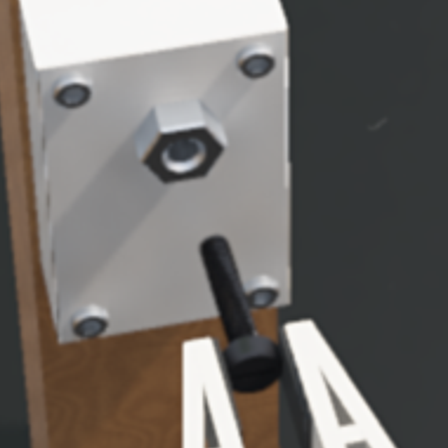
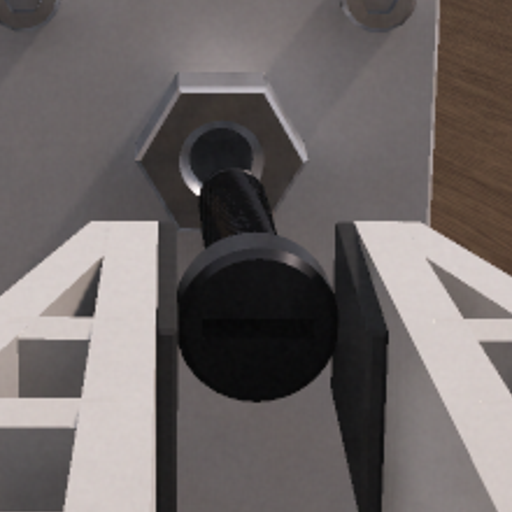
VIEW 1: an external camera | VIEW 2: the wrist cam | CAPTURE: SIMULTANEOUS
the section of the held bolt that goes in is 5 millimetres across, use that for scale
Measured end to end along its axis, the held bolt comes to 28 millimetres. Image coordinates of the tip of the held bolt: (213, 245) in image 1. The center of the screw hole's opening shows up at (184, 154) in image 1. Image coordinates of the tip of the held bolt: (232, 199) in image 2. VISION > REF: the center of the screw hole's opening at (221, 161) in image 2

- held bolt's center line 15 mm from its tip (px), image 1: (235, 314)
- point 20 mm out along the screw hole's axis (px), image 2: (229, 233)
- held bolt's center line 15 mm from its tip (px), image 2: (244, 262)
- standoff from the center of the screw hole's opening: 24 mm
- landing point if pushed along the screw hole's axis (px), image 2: (222, 116)
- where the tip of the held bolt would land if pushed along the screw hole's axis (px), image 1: (183, 138)

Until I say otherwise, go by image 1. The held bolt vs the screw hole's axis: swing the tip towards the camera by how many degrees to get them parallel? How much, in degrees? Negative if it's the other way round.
+1

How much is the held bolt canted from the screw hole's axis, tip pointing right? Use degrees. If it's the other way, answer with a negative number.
-1

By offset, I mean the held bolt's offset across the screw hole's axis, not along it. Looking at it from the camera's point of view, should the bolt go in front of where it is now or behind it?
behind

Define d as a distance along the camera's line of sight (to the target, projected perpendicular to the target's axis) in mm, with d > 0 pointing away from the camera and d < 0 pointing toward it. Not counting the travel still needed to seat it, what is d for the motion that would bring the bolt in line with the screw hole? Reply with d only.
4
